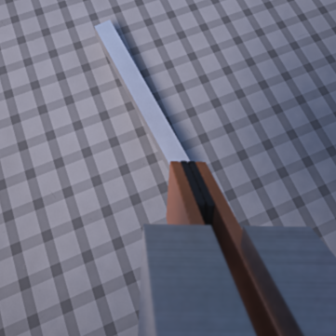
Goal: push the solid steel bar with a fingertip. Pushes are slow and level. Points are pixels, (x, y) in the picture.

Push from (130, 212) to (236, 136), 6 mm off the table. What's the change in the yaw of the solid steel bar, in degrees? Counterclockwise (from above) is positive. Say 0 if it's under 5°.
38
